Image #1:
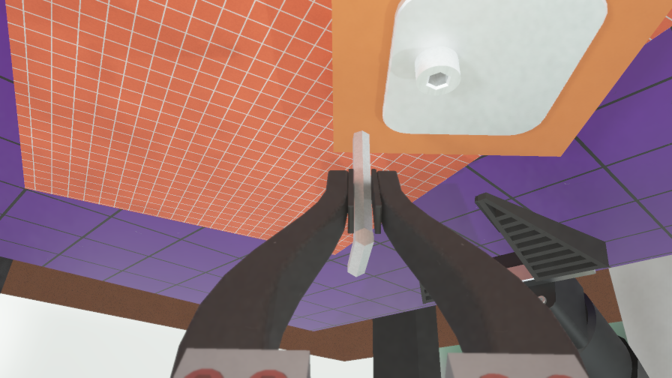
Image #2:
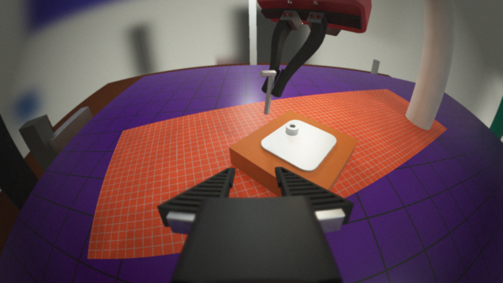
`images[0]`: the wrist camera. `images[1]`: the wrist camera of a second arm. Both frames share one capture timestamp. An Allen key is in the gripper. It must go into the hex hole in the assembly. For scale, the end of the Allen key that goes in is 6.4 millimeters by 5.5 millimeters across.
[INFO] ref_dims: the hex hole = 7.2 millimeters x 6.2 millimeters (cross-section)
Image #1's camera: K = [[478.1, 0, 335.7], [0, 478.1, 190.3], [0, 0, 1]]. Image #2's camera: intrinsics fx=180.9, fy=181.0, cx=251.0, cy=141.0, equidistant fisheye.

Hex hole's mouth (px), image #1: [438, 81]
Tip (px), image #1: [360, 136]
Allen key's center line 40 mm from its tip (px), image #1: [362, 228]
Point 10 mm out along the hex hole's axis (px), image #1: [440, 104]
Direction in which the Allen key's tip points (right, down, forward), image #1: [0.02, -0.78, 0.62]
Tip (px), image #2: [266, 113]
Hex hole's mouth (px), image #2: [292, 125]
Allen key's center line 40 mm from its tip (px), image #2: [271, 78]
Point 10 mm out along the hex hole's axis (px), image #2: [293, 118]
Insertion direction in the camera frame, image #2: [0.02, 0.79, 0.61]
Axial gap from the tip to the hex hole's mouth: 12.2 mm
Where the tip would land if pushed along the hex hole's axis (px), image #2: [266, 123]
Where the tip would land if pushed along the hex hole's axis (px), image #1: [360, 109]

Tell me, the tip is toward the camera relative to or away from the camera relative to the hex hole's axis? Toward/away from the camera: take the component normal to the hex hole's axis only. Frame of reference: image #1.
Away

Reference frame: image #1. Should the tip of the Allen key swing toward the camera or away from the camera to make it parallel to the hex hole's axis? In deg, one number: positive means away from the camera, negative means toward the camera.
-10

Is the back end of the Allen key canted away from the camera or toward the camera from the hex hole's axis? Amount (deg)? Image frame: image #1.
Toward, 10 degrees

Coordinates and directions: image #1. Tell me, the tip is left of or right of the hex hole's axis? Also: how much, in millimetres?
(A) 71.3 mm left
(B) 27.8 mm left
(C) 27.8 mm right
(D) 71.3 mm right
B

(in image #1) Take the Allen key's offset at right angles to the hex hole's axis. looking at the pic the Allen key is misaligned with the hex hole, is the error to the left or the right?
to the left

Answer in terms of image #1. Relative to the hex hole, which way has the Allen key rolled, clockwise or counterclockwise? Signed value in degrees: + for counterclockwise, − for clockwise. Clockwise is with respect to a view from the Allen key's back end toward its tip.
-6

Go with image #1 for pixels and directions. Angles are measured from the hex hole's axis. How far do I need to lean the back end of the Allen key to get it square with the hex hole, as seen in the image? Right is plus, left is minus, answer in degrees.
-2°
